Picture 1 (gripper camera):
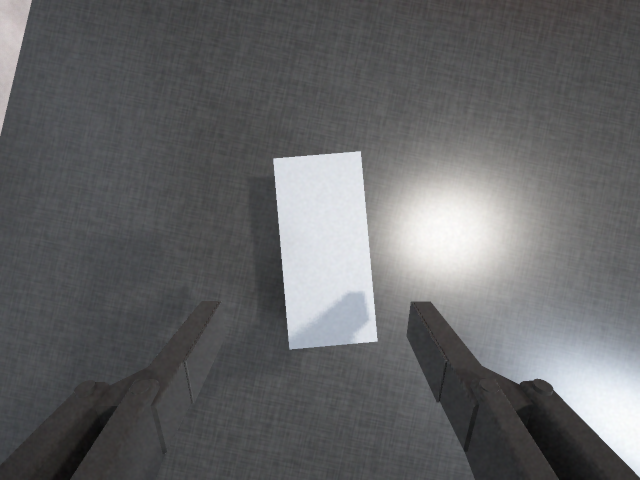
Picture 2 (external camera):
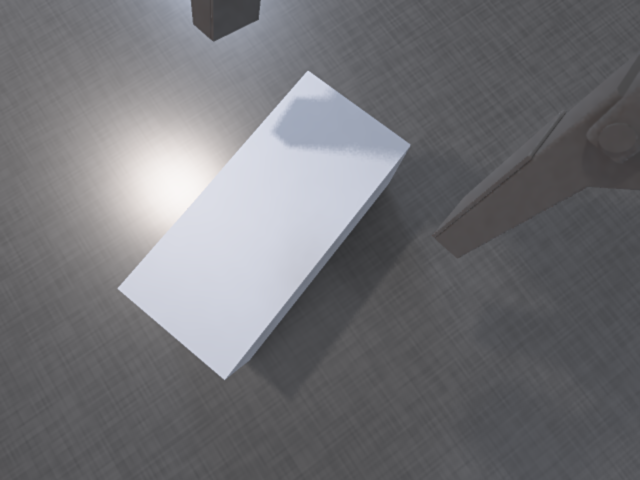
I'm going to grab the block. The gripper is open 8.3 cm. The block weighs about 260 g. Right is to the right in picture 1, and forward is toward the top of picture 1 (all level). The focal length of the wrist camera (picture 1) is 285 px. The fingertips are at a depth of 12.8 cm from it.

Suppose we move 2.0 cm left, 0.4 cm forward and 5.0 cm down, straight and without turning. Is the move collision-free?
No
